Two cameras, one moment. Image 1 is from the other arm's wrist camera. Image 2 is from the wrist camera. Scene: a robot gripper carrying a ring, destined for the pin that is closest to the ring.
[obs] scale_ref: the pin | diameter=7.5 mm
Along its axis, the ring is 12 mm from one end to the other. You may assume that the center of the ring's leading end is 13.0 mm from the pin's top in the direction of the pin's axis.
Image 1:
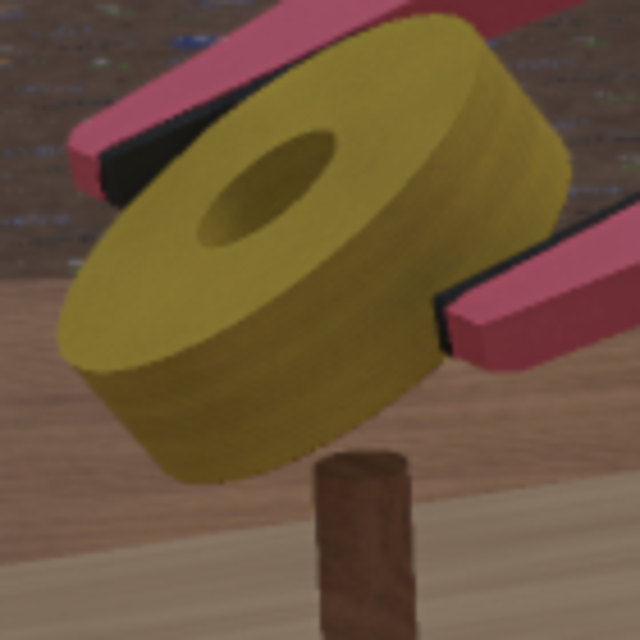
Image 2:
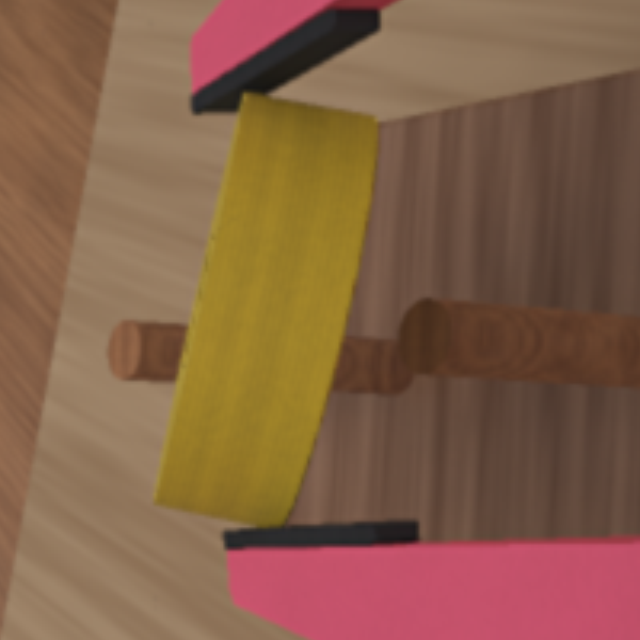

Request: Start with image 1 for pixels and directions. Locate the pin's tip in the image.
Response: [361, 465]
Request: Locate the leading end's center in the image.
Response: [361, 303]
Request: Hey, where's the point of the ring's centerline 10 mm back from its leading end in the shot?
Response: [283, 209]
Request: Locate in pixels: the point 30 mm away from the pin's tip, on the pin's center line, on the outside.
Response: [342, 91]
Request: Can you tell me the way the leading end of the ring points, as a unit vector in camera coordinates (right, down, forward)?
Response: [0.55, 0.73, 0.41]
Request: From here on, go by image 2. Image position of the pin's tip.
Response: [424, 336]
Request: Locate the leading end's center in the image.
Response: [325, 326]
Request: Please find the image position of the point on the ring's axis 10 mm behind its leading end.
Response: [220, 306]
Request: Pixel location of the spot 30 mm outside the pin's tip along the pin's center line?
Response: [169, 317]
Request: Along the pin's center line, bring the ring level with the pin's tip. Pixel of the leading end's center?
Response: [430, 334]
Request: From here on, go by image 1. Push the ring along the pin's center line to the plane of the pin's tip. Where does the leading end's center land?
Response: [369, 462]
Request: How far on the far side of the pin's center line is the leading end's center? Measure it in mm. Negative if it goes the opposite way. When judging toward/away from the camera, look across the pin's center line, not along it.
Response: +1
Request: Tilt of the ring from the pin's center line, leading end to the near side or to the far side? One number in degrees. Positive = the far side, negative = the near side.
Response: +9
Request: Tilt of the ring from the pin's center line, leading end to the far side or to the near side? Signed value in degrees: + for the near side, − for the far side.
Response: -9
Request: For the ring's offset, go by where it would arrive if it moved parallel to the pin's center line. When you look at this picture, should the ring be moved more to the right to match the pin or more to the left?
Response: left
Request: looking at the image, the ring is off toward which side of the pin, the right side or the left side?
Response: the right side
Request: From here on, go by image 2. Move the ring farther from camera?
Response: Yes
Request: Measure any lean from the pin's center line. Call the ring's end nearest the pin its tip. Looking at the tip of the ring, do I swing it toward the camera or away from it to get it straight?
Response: Away
